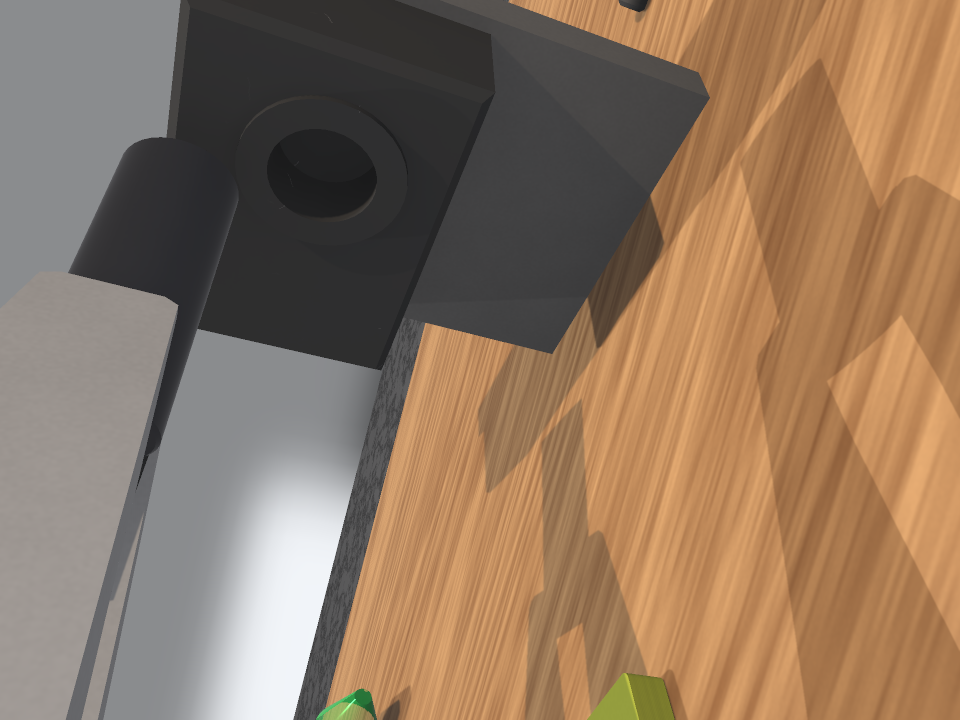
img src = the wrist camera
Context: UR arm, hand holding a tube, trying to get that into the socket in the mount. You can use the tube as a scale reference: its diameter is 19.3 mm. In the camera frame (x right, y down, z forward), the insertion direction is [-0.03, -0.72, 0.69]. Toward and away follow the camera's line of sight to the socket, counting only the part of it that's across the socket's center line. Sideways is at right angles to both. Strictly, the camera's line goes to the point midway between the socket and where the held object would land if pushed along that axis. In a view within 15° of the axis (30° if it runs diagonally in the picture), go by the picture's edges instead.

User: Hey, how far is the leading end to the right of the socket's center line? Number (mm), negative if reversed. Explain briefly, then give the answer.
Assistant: Leading end at [180, 183], socket at [322, 177]
Gap along the axis ≈ 8.2 mm
Pushed straight in, it lands at [191, 157]
Its miss has a component of 131.7 px left
Scale that way ≈ 5.96 px/mm
Offset = 131.7 / 5.96 = 22.1 mm
So: -22.1
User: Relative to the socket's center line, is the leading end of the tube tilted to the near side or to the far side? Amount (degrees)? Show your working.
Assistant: Leading end at [180, 183]
20 mm back along its center line: [145, 272]
If it were straight, that would be at [149, 259]
The difference has a component of 14.7 px to the far side
At about 4.8 px/mm, that's 14.7 / 4.8 = 3.1 mm
Its tail end leans asin(3.1 / 20) = 9° that way, so its leading end points to the near side
So: 9° to the near side
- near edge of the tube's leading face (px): [188, 142]
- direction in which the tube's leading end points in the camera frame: [0.05, -0.81, 0.59]
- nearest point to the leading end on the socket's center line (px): [317, 204]
